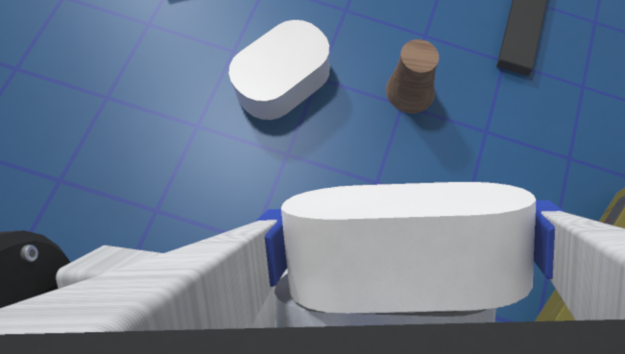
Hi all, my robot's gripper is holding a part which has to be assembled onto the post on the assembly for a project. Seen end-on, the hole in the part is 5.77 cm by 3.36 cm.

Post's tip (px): (385, 286)
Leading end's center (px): (409, 281)
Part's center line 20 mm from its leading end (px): (407, 204)
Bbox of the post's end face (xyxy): [274, 263, 495, 316]
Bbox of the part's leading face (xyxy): [290, 255, 530, 313]
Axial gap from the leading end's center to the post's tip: 3 mm
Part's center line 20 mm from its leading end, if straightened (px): (413, 204)
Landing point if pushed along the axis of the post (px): (409, 290)
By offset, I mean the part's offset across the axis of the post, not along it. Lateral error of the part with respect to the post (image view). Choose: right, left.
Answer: Right
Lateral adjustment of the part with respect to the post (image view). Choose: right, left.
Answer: Left
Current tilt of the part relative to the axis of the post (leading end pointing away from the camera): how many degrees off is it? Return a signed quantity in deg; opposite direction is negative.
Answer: 0
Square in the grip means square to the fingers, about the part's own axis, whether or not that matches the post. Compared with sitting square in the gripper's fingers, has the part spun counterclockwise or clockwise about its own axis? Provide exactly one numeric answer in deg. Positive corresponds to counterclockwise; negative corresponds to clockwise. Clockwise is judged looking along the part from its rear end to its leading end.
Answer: 0
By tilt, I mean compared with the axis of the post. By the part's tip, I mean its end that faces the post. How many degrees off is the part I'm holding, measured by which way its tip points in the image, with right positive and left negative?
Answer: 4°
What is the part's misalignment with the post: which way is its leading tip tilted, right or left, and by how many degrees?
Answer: Right, 4 degrees
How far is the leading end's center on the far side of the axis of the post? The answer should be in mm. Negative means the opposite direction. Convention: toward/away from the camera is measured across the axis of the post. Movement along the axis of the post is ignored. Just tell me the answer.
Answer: -2
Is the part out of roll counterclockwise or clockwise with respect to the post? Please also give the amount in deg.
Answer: Clockwise, 1 degree
